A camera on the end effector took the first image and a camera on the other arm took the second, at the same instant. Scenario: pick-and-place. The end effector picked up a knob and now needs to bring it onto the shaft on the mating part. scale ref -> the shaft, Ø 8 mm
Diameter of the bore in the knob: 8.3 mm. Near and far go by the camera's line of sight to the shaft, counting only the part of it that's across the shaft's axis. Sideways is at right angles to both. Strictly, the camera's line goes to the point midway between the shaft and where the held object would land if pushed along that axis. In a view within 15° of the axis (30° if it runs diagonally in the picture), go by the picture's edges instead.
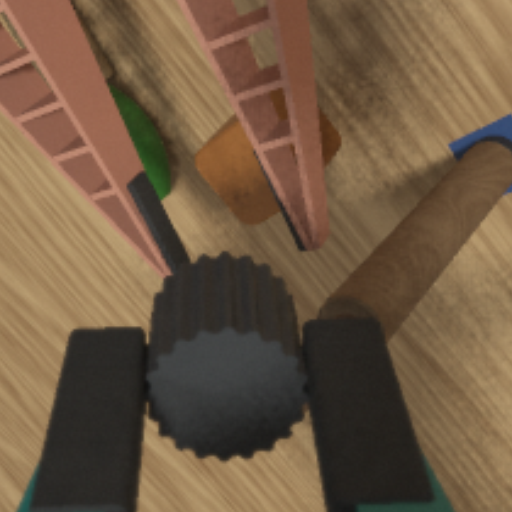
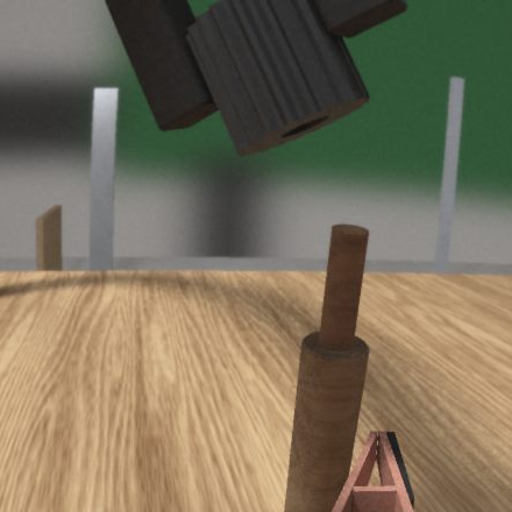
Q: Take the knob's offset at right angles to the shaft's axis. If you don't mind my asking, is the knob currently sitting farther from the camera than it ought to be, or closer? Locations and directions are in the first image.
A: closer

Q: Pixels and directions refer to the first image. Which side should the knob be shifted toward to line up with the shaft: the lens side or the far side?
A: the far side

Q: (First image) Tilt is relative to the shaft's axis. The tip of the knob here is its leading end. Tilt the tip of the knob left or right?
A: Right

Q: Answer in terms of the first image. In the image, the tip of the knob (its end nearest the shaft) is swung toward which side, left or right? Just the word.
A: left

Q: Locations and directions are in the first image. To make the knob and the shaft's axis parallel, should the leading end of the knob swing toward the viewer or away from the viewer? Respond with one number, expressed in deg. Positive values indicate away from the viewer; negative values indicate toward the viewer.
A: -20
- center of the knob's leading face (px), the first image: [223, 315]
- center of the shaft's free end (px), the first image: [291, 397]
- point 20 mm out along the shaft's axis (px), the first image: [238, 458]
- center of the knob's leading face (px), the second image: [304, 127]
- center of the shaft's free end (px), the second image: [350, 229]
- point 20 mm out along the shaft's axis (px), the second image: [362, 135]
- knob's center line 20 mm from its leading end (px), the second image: [254, 17]
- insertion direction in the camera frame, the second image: [-0.10, 0.92, 0.39]
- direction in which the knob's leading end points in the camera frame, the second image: [0.40, 0.90, 0.17]
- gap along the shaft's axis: 0.023 m
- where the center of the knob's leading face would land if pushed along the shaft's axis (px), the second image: [291, 266]
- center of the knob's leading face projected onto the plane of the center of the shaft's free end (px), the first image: [291, 253]

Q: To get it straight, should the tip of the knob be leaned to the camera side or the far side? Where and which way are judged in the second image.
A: Lean it 12° to the far side.
